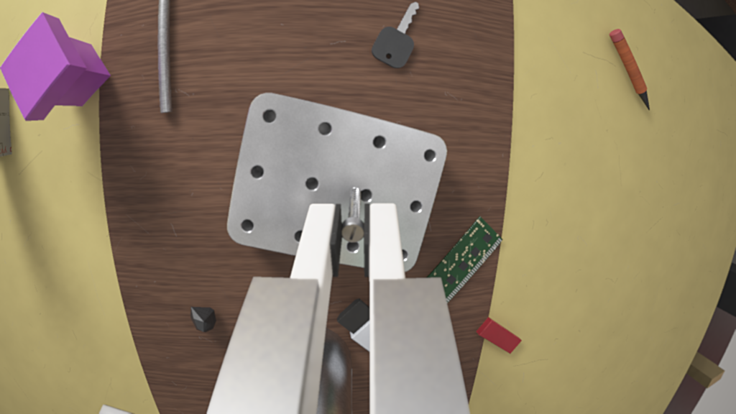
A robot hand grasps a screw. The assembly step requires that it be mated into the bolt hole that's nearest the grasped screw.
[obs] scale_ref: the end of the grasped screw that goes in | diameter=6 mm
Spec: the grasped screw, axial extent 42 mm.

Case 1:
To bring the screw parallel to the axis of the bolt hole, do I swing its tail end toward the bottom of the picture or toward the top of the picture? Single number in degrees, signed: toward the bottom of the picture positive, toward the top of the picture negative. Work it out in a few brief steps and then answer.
Tip at x=355, y=191
30 mm back along its center line: x=353, y=219
If it were straight, that would be at x=364, y=203
The difference has a component of 17.2 px toward the bottom of the picture
At about 1.96 px/mm, that's 17.2 / 1.96 = 8.8 mm
Its tail end leans asin(8.8 / 30) = 17° that way, so its tip points toward the top of the picture
Answer: -17
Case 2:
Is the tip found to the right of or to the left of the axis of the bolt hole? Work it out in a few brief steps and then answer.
Tip at x=355, y=191, bolt hole at x=365, y=195
Gap along the axis ≈ 2.5 mm
Pushed straight in, it lands at x=355, y=190
Its miss has a component of 10.8 px to the left
Scale that way ≈ 1.7 px/mm
Offset = 10.8 / 1.7 = 6.4 mm
Answer: left
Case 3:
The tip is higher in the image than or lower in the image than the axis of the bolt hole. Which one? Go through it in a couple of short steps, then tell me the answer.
Tip at x=355, y=191, bolt hole at x=365, y=195
Gap along the axis ≈ 2.5 mm
Pushed straight in, it lands at x=355, y=190
Its miss has a component of 5.2 px toward the top of the picture
Scale that way ≈ 1.69 px/mm
Offset = 5.2 / 1.69 = 3.1 mm
Answer: higher
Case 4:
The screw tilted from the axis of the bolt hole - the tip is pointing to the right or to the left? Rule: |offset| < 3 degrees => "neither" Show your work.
Tip at x=355, y=191
30 mm back along its center line: x=353, y=219
If it were straight, that would be at x=364, y=203
The difference has a component of 10.6 px to the left
At about 2.0 px/mm, that's 10.6 / 2.0 = 5.3 mm
Its tail end leans asin(5.3 / 30) = 10° that way, so its tip points to the right
Answer: right
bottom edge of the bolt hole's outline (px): x=365, y=201
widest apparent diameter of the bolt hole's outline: 13 px
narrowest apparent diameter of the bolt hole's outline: 12 px
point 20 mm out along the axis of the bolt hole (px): x=372, y=203
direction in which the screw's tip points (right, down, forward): [0.00, -0.51, 0.86]
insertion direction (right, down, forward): [-0.18, -0.23, 0.96]
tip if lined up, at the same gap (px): x=366, y=196
